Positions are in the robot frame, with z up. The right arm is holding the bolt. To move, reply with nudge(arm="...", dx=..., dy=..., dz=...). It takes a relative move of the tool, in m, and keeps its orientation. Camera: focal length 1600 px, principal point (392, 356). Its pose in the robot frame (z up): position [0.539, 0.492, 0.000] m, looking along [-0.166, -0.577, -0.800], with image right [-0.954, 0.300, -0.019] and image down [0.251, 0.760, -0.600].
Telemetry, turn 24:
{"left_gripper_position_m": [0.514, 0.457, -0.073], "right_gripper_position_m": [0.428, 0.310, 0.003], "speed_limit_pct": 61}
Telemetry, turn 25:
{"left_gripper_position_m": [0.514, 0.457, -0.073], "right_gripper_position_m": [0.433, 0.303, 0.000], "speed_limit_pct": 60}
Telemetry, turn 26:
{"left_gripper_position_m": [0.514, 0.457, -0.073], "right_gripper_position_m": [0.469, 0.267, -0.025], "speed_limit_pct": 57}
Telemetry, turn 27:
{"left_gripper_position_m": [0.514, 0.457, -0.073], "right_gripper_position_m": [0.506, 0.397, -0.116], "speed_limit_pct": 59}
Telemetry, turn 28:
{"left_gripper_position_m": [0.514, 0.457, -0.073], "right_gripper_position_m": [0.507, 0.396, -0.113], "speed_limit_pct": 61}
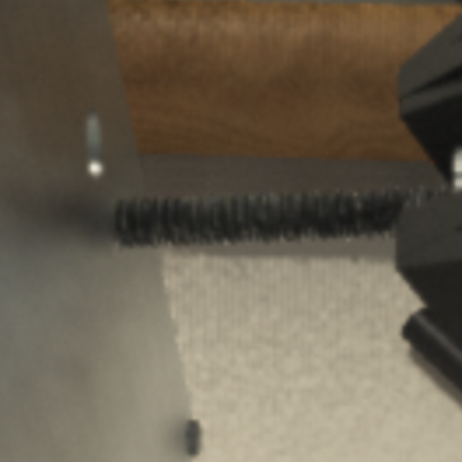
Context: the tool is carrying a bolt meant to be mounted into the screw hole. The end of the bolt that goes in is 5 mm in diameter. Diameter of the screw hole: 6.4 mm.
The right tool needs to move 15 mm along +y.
nudge(arm="right", dx=0.000, dy=0.015, dz=0.000)
